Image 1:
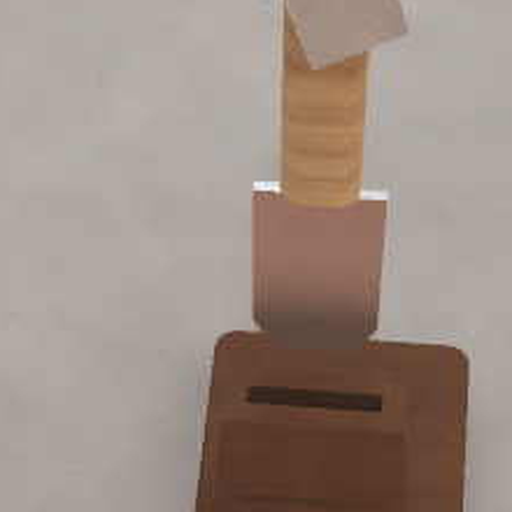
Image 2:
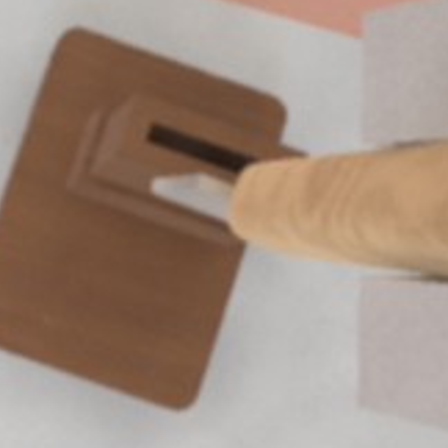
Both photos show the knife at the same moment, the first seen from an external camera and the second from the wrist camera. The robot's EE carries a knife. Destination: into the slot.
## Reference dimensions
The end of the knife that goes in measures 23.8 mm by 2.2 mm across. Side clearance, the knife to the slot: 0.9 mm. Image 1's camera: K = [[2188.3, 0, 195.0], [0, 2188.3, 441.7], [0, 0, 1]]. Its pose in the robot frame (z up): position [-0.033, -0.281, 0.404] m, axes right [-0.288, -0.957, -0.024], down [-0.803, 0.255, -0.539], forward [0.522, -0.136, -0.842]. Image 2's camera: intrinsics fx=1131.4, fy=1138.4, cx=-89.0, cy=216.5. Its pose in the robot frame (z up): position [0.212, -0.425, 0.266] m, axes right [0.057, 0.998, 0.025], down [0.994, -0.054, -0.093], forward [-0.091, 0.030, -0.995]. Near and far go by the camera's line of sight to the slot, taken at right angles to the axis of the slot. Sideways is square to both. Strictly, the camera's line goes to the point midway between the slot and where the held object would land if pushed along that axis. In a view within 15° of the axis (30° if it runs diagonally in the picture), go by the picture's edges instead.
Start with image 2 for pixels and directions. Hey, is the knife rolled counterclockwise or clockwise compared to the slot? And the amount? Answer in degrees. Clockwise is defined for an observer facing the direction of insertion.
clockwise, 1 degree
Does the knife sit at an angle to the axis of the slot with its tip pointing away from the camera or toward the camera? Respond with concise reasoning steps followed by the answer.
If it were straight, the knife would be seen about 17° from end-on
It's seen about 14° from end-on
Its tail end leans 17 - 14 = 3° toward the camera, so its tip points away from the camera
Answer: away
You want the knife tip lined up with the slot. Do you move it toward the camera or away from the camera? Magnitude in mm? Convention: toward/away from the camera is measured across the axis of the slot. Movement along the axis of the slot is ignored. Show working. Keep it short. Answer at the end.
Image 2: tip at [203, 208], slot at [213, 154]
Image 1: tip at [313, 347], slot at [314, 398]
Let g be the gap along the axis, d the offset away from image 2's camera, and s the offset downward in image 2
s ≈ 8.5 mm
In image 2 it looks -6.1 mm out along the axis: 0.32 g + 0.95 d - 0.06 s = -6.1
In image 1 it looks 9.9 mm out along the axis: 0.56 g - 0.54 d + 0.63 s = 9.9
Solving: g = 1.8 mm, d = -6.5 mm
Answer: away, 6.5 mm
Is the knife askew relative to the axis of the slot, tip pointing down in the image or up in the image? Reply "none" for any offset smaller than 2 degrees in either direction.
up
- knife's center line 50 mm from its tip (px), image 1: [321, 157]
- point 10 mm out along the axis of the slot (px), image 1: [315, 368]
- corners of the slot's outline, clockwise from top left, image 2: [151, 121], [281, 167], [274, 187], [145, 141]
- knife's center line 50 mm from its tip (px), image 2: [292, 209]
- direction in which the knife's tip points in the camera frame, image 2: [0.01, -0.01, 1.00]
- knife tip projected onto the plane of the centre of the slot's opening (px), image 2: [200, 209]
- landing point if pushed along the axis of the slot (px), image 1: [313, 352]
